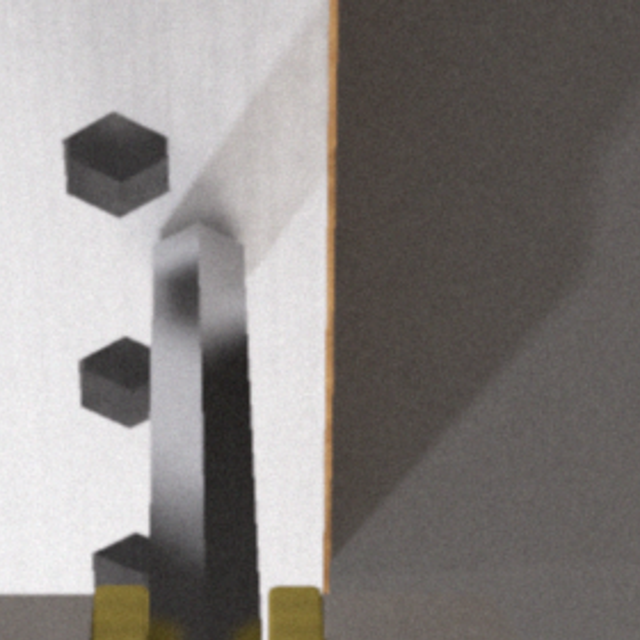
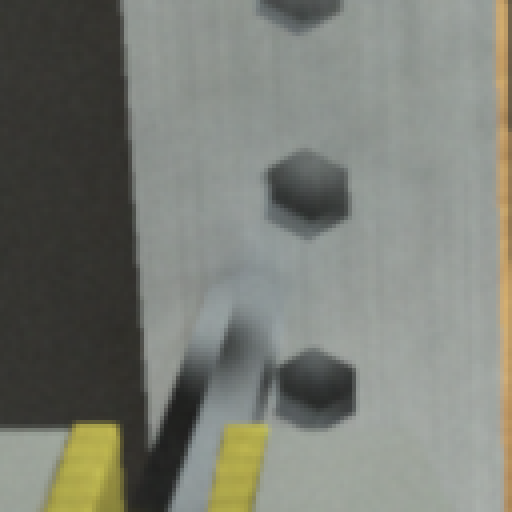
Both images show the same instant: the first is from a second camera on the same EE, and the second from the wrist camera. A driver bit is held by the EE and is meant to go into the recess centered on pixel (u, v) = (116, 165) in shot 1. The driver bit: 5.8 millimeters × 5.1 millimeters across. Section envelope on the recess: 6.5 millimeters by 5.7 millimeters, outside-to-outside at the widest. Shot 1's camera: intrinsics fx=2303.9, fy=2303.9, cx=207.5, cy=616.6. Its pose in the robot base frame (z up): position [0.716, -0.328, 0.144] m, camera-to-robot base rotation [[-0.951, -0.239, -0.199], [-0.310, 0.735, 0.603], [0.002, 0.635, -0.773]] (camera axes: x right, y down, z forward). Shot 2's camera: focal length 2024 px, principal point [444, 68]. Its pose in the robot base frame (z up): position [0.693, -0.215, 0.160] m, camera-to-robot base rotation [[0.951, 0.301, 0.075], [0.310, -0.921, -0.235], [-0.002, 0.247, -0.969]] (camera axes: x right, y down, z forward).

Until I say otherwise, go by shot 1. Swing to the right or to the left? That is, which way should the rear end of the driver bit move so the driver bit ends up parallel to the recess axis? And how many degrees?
1° left

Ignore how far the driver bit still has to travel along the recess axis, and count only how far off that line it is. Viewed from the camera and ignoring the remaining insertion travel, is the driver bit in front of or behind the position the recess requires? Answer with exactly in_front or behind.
behind

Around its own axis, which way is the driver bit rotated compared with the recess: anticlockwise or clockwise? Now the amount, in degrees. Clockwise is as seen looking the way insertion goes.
1° clockwise

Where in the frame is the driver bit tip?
[198, 265]

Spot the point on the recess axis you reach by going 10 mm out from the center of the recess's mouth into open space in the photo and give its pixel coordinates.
[110, 261]

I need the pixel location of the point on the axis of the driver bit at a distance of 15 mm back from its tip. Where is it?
[201, 418]

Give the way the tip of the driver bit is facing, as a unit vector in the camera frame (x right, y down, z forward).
[-0.01, -0.63, 0.77]

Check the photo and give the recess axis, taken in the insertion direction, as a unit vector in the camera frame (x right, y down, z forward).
[0.00, -0.63, 0.77]

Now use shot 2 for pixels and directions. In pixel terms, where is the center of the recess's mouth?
[314, 391]

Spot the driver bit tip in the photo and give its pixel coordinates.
[247, 308]

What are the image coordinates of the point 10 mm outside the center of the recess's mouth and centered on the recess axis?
[304, 455]

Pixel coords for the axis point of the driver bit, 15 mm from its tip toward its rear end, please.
[220, 399]

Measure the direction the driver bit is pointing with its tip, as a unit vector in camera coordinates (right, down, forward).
[0.01, -0.25, 0.97]

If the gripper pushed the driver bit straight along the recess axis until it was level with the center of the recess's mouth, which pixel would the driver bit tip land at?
[247, 307]

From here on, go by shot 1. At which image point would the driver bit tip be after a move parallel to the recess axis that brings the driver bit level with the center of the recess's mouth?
[198, 263]

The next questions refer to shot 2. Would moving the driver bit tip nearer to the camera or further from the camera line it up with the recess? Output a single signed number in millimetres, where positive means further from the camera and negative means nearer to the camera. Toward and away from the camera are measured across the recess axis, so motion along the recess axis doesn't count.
+5
